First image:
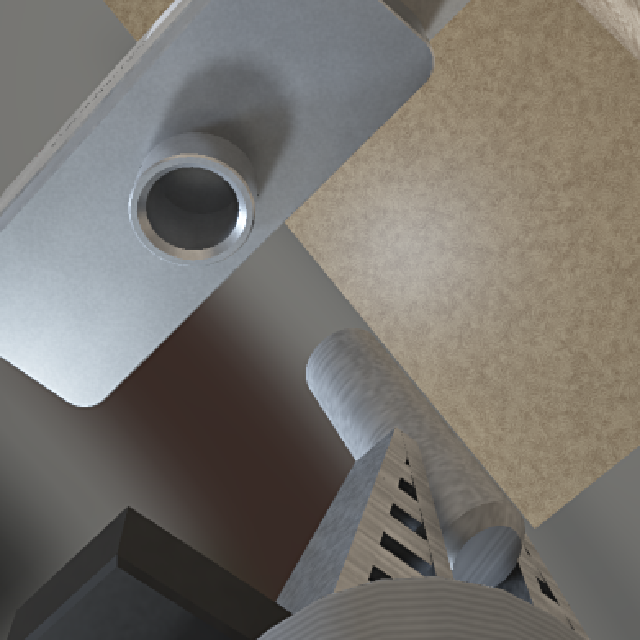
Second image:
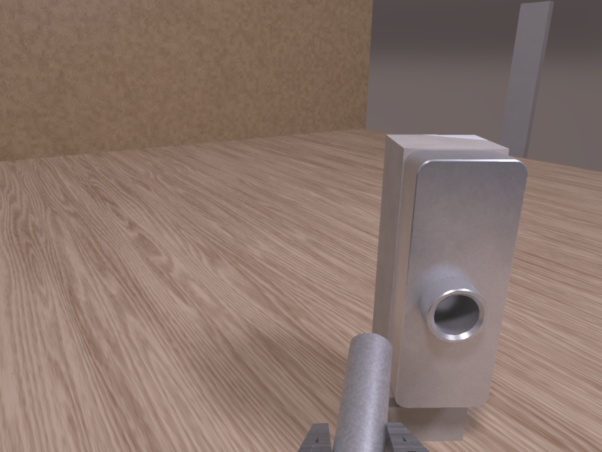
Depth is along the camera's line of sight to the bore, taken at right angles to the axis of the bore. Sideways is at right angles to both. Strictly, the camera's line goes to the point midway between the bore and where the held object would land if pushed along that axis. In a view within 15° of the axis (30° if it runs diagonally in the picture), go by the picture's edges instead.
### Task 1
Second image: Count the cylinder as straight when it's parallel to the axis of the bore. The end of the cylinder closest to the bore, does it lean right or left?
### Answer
It leans right.

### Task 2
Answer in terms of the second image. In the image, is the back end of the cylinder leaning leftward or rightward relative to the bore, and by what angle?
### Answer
Leftward, 19.4°

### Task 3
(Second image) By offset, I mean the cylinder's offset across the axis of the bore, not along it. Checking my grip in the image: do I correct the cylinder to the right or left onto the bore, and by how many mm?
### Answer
Right, 32 mm

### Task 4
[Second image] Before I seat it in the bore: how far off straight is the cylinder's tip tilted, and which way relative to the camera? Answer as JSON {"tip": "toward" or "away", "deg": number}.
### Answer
{"tip": "toward", "deg": 8.5}

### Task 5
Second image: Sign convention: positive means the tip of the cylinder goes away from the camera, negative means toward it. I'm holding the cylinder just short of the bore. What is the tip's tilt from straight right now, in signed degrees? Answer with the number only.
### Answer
-8.5
